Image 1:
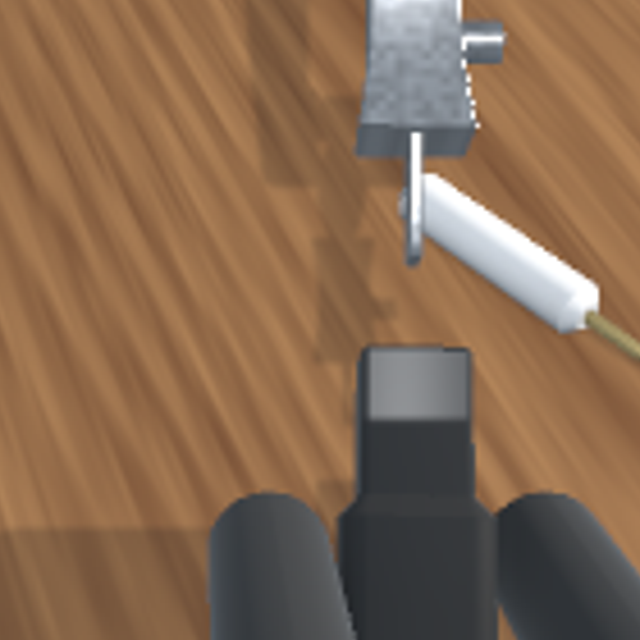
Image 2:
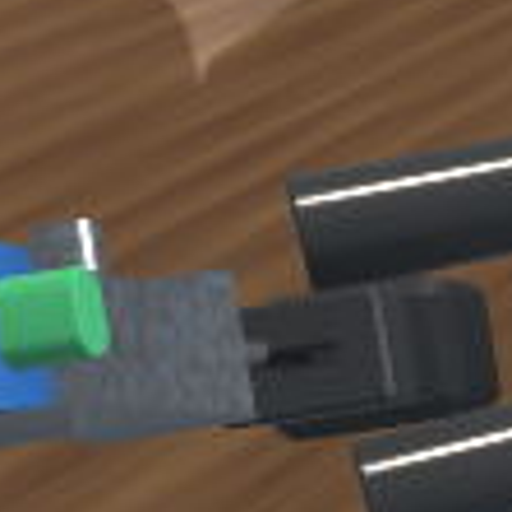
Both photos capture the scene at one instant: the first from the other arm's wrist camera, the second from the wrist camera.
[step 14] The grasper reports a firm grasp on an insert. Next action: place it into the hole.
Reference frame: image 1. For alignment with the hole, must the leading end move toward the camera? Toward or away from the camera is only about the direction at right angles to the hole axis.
yes
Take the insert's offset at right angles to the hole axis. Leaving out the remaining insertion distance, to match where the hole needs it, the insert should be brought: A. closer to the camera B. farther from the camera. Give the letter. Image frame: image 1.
A
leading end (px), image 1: (413, 261)
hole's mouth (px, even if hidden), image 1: (411, 355)
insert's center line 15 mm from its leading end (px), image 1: (412, 84)
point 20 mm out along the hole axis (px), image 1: (410, 113)
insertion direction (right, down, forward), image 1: [-0.03, 0.98, -0.21]
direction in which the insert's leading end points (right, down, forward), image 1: [-0.03, 0.98, -0.21]
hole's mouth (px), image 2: (298, 357)
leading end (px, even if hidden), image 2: (234, 356)
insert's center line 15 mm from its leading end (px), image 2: (120, 356)
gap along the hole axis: 7.8 mm
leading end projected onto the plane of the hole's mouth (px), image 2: (282, 356)
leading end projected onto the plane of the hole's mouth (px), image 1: (414, 357)
